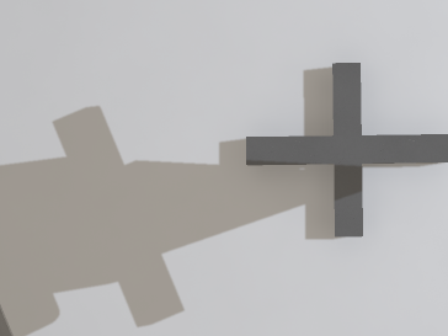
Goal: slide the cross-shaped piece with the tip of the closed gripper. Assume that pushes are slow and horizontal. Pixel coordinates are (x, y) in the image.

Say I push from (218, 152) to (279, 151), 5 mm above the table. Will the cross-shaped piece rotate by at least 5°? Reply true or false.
false
